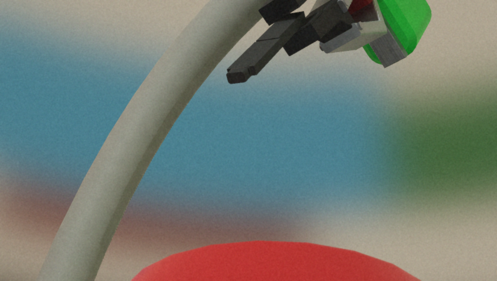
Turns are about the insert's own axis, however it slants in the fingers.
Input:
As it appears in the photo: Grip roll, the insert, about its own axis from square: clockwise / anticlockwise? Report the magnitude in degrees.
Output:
21 degrees clockwise
